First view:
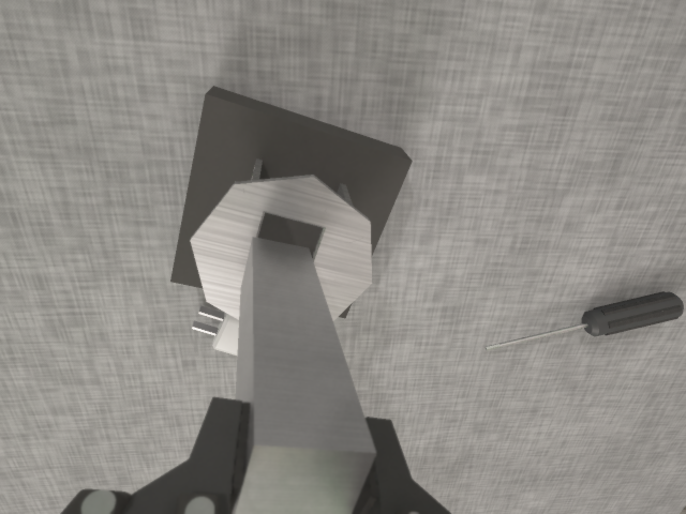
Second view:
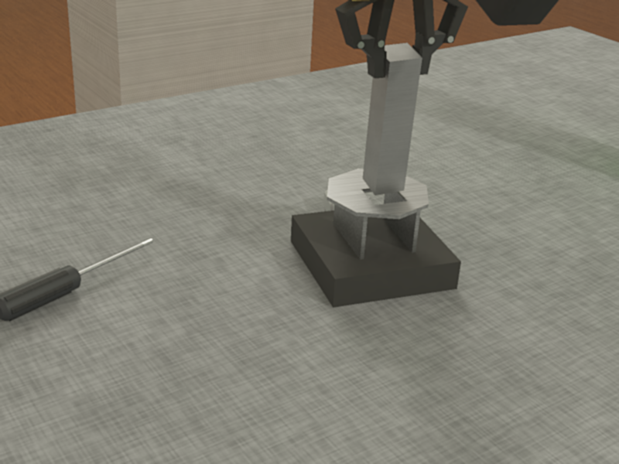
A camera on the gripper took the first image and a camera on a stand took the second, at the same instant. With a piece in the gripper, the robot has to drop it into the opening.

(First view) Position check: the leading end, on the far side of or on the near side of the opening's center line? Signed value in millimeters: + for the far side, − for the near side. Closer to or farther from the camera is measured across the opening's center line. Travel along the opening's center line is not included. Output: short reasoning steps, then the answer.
The first view: leading end at [274, 268], opening at [286, 246]
The second view: leading end at [383, 184], opening at [384, 195]
Let g be the gap along the axis, d the offset away from the first view's camera, and s the offset to the right in the first view
s ≈ -4.9 mm
In the first view it looks 9.3 mm out along the axis: 0.47 g + 0.88 d + 0.02 s = 9.3
In the second view it looks 7.9 mm out along the axis: 0.9 g + 0.34 d - 0.28 s = 7.9
Solving: g = 4.0 mm, d = 8.5 mm
So: 8.5
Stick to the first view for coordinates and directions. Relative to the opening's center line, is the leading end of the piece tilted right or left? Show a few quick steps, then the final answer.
Leading end at [274, 268]
50 mm back along its center line: [282, 330]
If it were straight, that would be at [270, 344]
The difference has a component of 11.0 px right
At about 3.03 px/mm, that's 11.0 / 3.03 = 3.6 mm
Its tail end leans asin(3.6 / 50) = 4° that way, so its leading end points left
So: left
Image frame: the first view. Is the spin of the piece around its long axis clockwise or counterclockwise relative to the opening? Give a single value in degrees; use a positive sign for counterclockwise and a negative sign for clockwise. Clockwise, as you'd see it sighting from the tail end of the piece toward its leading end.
2
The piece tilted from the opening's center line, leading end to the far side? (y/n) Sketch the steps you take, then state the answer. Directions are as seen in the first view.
Leading end at [274, 268]
50 mm back along its center line: [282, 330]
If it were straight, that would be at [270, 344]
The difference has a component of 13.5 px to the near side
At about 2.34 px/mm, that's 13.5 / 2.34 = 5.8 mm
Its tail end leans asin(5.8 / 50) = 7° that way, so its leading end points to the far side
So: yes
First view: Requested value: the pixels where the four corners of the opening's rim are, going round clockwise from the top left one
[264, 213], [323, 228], [306, 277], [250, 264]
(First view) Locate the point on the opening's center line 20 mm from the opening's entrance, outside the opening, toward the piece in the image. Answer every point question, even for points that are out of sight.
[286, 270]
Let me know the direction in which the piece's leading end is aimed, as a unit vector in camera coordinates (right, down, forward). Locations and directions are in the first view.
[-0.19, -0.39, 0.90]
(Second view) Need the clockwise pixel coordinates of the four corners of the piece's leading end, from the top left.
[362, 178], [391, 173], [404, 190], [374, 195]
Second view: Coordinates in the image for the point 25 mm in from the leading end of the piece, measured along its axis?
[386, 157]
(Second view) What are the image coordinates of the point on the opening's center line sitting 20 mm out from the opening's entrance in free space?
[386, 171]
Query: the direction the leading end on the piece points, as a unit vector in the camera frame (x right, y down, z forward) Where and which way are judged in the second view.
[-0.05, 0.80, 0.60]
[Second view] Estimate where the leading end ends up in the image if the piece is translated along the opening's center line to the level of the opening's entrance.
[382, 189]
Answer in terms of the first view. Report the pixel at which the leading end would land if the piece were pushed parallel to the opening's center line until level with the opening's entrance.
[274, 263]
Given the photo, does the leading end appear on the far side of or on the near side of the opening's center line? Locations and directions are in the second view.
far side
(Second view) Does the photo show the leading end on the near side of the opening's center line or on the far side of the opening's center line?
far side
